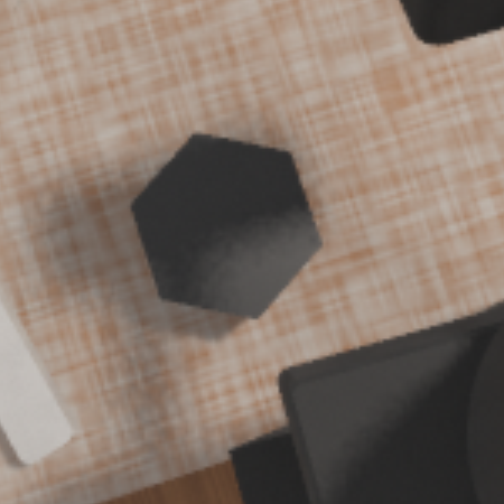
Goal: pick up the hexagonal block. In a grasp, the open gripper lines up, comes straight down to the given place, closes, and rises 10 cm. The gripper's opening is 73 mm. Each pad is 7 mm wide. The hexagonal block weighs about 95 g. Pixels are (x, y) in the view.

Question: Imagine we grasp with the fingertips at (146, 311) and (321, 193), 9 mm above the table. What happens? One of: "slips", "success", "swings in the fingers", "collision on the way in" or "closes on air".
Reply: success
